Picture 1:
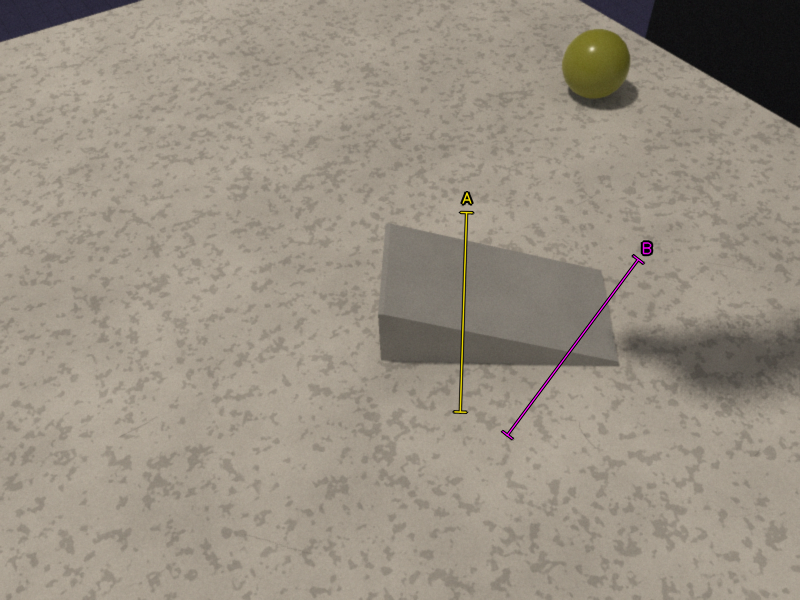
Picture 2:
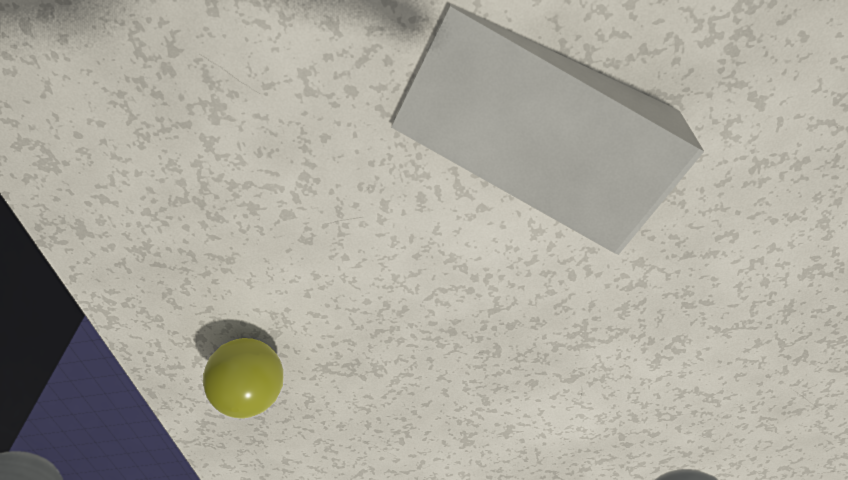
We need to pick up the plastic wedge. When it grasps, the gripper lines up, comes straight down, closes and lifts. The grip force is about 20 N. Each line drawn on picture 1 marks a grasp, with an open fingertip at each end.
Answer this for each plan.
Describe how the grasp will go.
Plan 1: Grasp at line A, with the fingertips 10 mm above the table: It's held firmly, and lifts cleanly.
